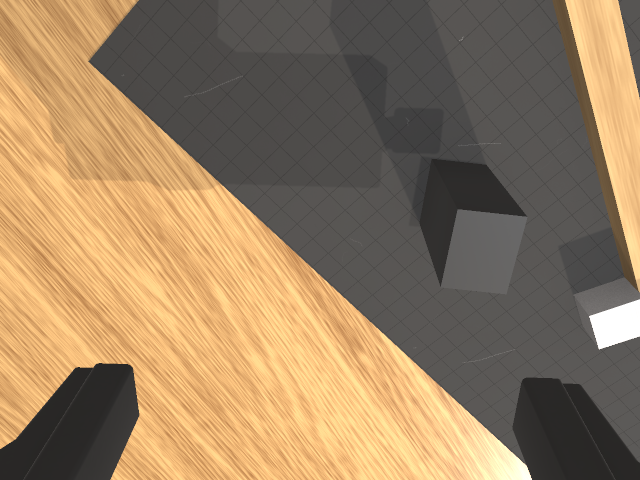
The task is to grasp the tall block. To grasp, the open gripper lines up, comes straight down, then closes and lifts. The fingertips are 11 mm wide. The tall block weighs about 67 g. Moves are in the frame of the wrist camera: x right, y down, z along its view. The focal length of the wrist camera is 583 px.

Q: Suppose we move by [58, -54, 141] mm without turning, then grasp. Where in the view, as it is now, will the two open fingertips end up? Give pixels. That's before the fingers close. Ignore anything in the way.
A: [367, 187] and [540, 192]

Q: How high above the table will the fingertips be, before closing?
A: 45 mm

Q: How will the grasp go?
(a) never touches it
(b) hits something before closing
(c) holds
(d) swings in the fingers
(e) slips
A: c

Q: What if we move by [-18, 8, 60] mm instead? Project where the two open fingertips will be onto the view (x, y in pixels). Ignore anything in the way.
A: [141, 365] and [391, 374]

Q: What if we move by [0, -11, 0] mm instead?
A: [137, 335] and [516, 347]

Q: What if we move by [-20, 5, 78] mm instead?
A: [148, 347] and [377, 354]

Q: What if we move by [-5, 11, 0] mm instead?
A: [113, 445] and [492, 459]

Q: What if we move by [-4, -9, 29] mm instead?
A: [154, 325] and [460, 335]

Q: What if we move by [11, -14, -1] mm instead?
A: [189, 323] and [573, 336]

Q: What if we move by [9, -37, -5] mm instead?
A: [174, 209] and [569, 221]
